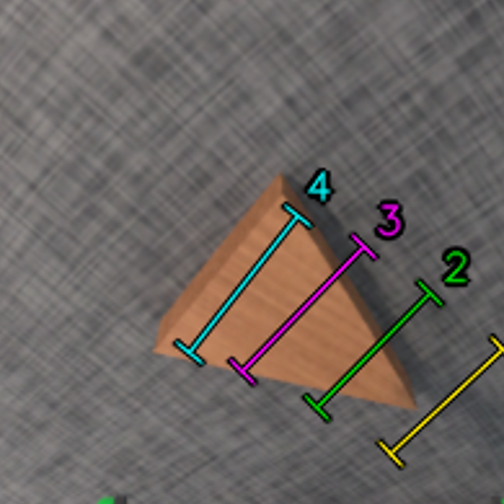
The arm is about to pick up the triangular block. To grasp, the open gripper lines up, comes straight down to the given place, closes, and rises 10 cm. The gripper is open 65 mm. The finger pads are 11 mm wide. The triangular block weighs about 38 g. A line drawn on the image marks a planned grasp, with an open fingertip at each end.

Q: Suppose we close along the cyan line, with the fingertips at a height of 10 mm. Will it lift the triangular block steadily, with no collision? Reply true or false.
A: false
